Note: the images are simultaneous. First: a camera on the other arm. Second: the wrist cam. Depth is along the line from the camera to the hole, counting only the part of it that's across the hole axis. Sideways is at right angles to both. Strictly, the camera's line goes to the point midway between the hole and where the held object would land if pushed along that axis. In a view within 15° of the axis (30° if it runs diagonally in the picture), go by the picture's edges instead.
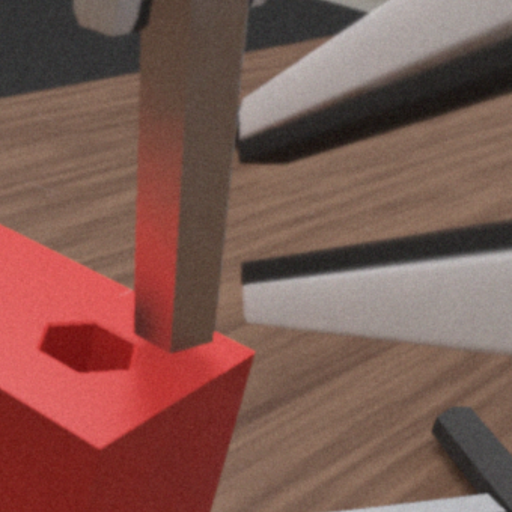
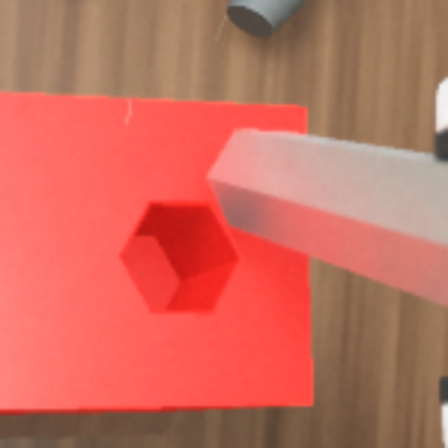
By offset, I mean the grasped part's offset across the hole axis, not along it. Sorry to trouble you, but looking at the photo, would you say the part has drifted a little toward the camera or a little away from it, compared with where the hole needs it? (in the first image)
away

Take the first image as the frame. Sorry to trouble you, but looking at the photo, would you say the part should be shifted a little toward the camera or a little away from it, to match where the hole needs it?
toward

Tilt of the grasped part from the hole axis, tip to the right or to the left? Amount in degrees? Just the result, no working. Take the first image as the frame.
right, 7 deg

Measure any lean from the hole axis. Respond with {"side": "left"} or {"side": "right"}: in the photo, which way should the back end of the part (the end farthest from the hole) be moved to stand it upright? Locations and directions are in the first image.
{"side": "right"}

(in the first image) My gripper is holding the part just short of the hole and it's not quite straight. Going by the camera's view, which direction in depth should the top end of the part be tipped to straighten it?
Away from the camera

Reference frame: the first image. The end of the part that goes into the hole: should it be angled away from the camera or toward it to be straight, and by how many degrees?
Toward the camera, 15°
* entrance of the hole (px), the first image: [87, 345]
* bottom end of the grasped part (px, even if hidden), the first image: [175, 326]
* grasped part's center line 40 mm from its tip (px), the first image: [194, 23]
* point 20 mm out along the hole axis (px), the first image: [115, 195]
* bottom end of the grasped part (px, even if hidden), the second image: [255, 178]
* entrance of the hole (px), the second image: [182, 257]
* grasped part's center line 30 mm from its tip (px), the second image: [392, 213]
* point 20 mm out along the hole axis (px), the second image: [250, 226]
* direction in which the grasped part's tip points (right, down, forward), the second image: [-0.27, -0.28, 0.92]
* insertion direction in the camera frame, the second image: [-0.25, 0.00, 0.97]
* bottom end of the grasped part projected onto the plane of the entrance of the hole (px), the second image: [243, 184]
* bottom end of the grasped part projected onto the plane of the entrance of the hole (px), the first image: [170, 349]
